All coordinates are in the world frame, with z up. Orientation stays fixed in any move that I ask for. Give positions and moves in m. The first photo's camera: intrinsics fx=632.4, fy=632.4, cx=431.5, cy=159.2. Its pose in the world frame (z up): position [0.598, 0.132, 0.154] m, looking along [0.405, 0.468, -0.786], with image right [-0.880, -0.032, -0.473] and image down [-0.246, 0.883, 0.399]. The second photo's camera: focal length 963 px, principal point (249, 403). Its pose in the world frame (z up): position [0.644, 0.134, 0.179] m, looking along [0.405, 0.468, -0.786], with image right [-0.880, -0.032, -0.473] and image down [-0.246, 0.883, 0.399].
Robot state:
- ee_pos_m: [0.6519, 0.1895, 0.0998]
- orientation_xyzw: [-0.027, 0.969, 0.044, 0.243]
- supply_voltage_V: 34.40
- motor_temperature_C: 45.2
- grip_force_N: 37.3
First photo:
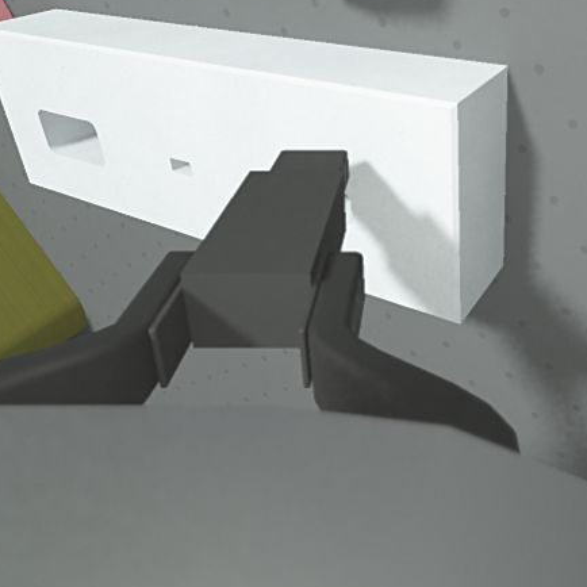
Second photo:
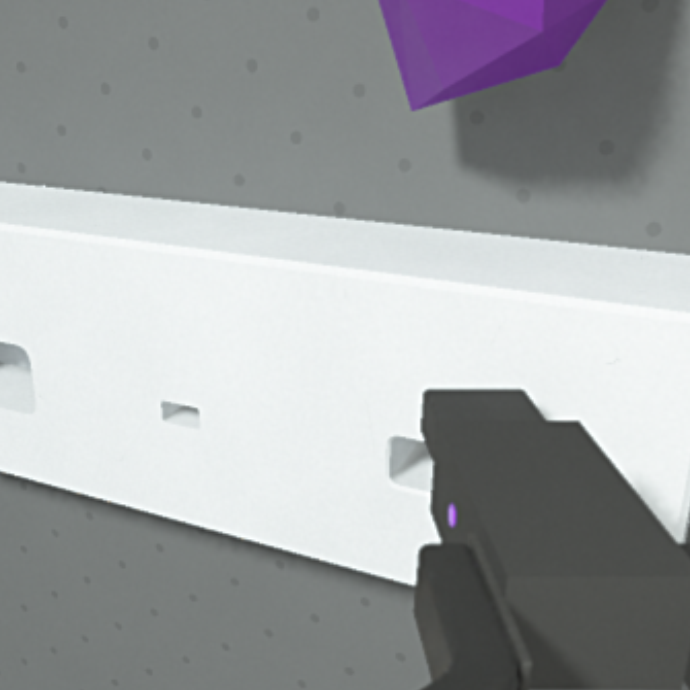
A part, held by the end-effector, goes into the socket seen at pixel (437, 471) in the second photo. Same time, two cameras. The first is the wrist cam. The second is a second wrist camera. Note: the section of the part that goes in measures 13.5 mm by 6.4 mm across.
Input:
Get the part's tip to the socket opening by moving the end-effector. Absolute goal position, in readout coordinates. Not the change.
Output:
[0.6572, 0.2049, 0.0921]
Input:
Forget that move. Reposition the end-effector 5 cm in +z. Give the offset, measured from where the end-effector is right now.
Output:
[0.0000, 0.0000, 0.0500]
